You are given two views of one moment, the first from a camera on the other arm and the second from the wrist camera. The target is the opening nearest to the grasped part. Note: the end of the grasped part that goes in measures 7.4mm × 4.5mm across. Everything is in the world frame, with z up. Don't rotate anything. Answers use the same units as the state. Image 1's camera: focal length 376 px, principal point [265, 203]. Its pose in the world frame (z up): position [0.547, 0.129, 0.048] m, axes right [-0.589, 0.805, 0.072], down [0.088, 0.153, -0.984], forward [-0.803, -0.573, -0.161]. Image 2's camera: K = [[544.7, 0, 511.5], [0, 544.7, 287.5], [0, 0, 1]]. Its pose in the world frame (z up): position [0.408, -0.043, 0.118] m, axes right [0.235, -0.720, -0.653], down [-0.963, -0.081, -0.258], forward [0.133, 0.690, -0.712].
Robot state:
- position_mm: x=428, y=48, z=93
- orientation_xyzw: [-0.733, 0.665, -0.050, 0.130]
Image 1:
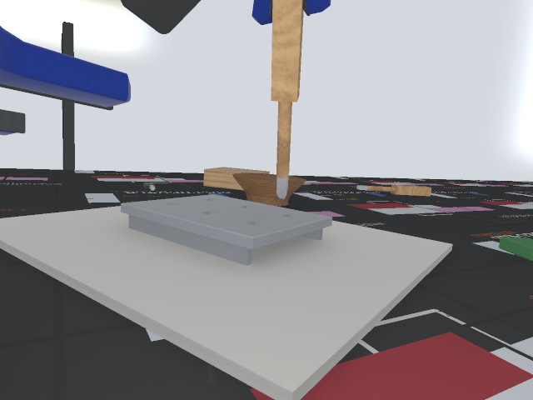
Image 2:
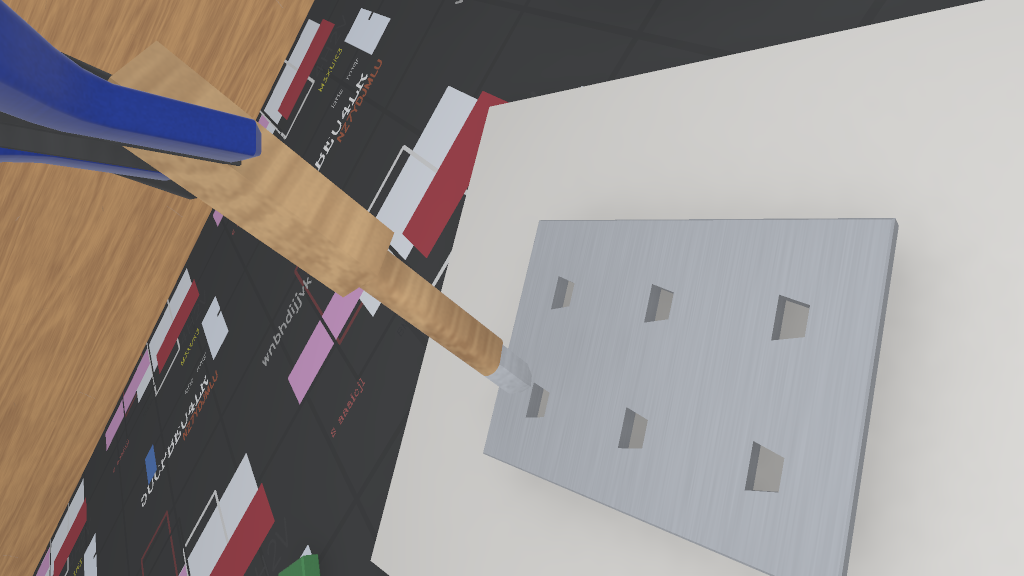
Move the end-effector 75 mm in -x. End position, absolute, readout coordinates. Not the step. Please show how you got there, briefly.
Now at x=428, y=48, z=93
Move by x=-75, y=0, z=0
x: 428 - 75 = 353
y: 48 + 0 = 48
z: 93 + 0 = 93
Answer: x=353, y=48, z=93
